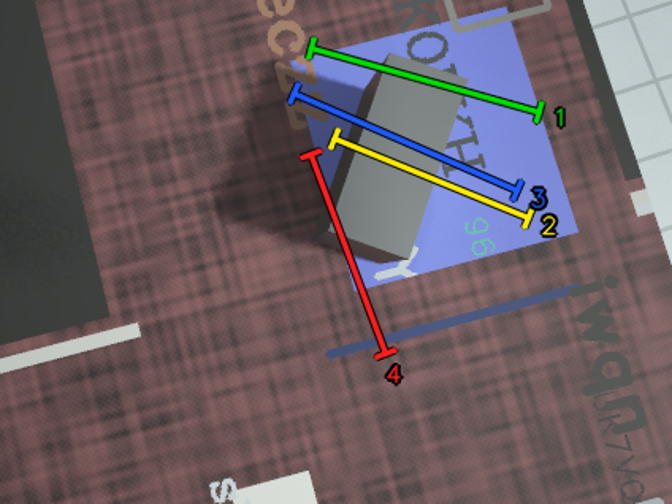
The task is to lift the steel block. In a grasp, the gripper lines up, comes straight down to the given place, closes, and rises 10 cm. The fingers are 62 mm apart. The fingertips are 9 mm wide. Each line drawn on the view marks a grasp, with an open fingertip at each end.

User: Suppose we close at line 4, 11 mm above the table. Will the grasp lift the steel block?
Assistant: No
